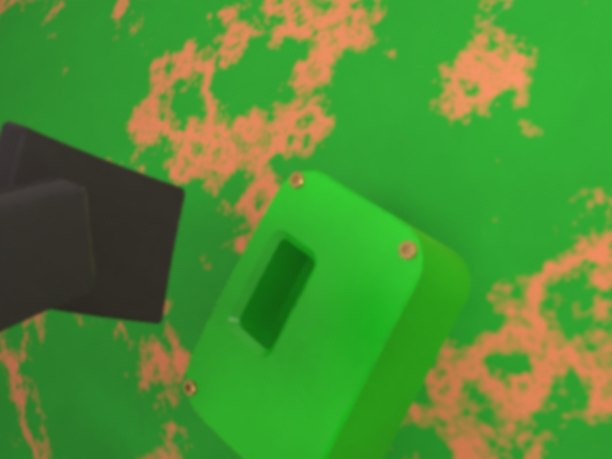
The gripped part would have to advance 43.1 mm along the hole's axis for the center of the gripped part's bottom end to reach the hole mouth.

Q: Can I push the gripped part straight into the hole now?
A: No. Swing the gripped part's tail end 6° toward the top of the picture and 5° to the near side, pivoting on its leading end. Twist it 18° clockwise, as seen from its tail end. Shift the gripped part 1.4 mm toward the bottom of the picture and 2.5 mm to the far side. Then slide it straight in.
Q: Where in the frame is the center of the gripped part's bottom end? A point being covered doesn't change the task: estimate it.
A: (157, 250)
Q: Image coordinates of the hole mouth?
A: (270, 292)
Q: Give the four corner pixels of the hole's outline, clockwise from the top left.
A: (278, 234), (312, 260), (265, 352), (232, 323)
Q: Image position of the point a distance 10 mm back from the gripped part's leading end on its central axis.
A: (117, 241)
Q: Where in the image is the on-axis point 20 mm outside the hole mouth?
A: (220, 278)
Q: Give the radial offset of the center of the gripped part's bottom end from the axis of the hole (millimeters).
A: 2.8
